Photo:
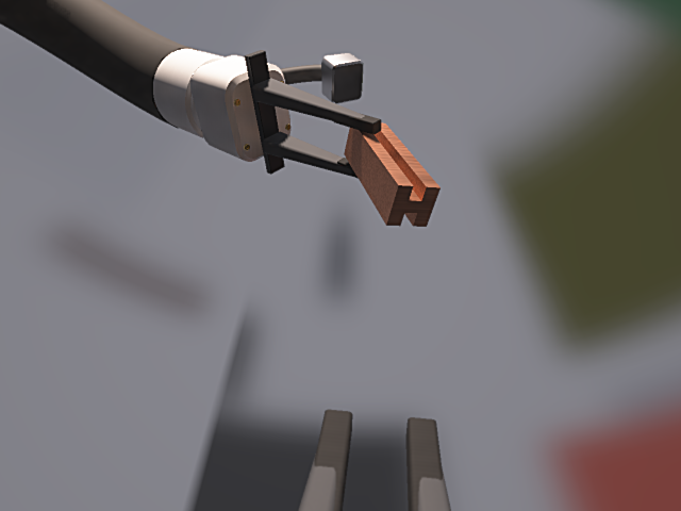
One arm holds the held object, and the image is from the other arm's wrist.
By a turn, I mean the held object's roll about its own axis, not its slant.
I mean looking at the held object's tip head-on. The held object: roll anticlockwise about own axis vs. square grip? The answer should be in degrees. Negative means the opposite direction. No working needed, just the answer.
-16

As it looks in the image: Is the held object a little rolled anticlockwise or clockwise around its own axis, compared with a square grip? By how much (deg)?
clockwise, 16°
